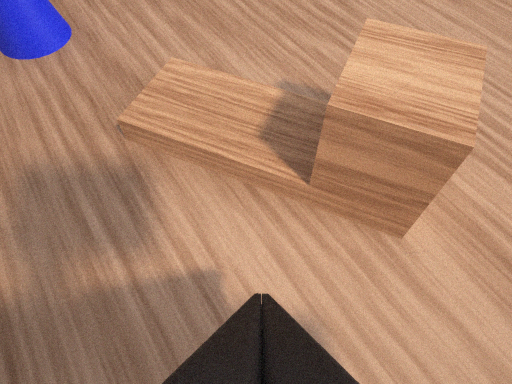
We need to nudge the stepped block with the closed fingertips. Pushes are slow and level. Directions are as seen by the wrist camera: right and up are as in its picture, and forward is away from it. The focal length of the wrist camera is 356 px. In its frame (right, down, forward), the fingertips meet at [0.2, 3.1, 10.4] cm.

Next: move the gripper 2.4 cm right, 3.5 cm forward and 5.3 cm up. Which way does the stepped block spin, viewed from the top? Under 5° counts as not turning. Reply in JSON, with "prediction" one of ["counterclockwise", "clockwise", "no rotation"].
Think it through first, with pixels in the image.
The push goes from [261, 298] to [321, 134].
In the image, it goes mostly up.
The center of mass is at [324, 130]. Projected to the push's height, it's at [329, 106].
The push's line passes through the center of mass.
Pushing up, through the center of mass, slides it with almost no turn.
Answer: {"prediction": "no rotation"}

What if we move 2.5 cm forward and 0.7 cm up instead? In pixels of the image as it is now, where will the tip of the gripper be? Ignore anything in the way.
[260, 259]
